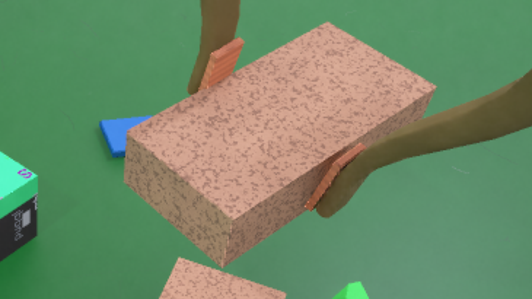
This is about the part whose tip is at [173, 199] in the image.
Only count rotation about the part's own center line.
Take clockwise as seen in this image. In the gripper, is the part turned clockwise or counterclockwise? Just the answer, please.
Counterclockwise
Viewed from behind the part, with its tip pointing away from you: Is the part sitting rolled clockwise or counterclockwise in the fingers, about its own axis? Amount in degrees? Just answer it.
Clockwise, 10.9 degrees
